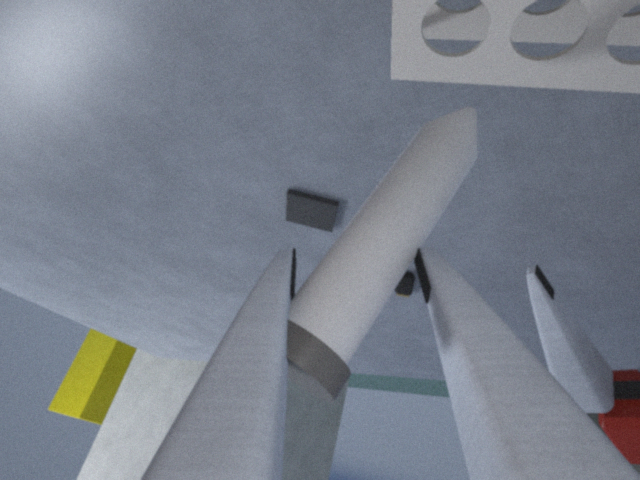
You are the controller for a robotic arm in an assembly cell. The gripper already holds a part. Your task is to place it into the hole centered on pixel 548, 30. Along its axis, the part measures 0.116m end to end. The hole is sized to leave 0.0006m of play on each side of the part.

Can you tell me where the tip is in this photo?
(469, 112)
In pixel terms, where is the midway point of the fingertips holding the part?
(355, 254)
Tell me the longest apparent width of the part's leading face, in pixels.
15
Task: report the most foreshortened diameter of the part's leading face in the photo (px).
12
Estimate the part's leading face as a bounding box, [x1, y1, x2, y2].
[462, 106, 476, 119]
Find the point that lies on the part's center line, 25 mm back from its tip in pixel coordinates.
(440, 154)
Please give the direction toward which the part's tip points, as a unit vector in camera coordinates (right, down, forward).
[0.56, -0.72, 0.42]
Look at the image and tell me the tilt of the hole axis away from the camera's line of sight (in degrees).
33.9
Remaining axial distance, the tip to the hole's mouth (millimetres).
17.7 mm
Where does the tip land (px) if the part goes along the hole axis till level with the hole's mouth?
(472, 82)
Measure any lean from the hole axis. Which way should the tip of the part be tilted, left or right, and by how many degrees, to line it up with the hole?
Left, 19.0 degrees
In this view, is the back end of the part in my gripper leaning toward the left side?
Yes
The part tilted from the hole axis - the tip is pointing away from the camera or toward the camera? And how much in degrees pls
6.6° away
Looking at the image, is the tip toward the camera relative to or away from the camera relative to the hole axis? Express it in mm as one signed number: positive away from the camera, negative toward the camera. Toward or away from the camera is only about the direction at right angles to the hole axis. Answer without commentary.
18.4
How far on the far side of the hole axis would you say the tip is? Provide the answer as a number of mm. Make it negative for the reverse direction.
18.4
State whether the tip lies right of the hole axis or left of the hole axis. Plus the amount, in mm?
25.2 mm left
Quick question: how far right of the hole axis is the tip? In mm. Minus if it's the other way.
-25.2
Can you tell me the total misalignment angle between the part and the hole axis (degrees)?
20.1
